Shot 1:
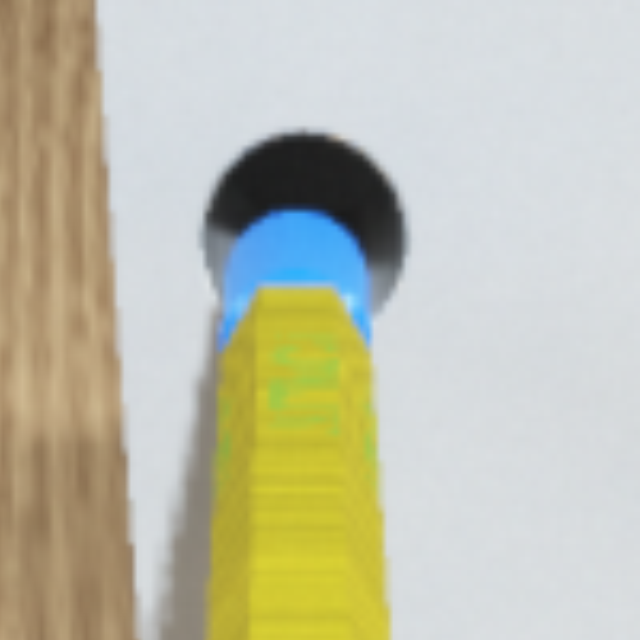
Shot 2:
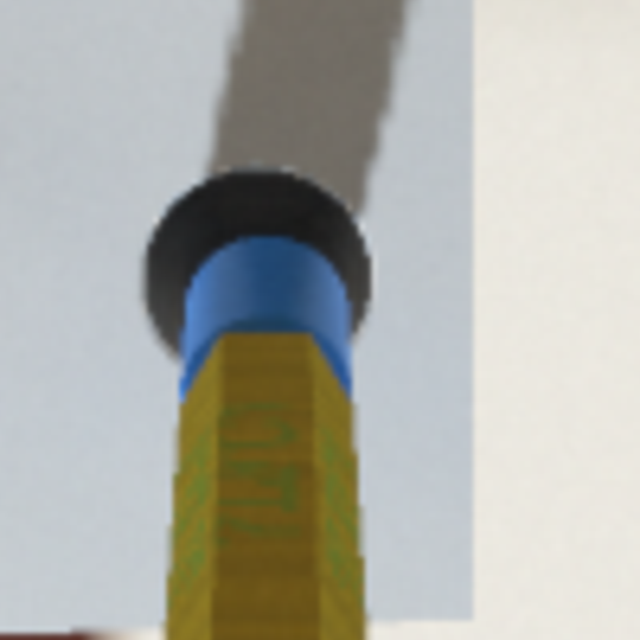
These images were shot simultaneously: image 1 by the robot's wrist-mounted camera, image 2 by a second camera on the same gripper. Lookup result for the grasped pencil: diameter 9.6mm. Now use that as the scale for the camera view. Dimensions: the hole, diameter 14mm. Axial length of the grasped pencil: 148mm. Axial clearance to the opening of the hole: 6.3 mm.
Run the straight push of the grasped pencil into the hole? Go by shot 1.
Yes. It's lined up and straight, so slide it straight in.
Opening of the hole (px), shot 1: [304, 244]
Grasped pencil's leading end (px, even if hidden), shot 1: [295, 282]
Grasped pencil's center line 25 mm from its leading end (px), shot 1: [296, 407]
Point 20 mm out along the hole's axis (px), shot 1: [304, 338]
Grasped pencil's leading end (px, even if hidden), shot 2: [266, 309]
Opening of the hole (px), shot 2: [257, 281]
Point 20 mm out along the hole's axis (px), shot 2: [257, 407]
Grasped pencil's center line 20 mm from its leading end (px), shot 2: [266, 442]
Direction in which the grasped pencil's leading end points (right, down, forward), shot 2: [-0.01, -0.50, 0.86]
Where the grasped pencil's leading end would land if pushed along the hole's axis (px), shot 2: [266, 272]
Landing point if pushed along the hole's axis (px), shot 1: [296, 253]
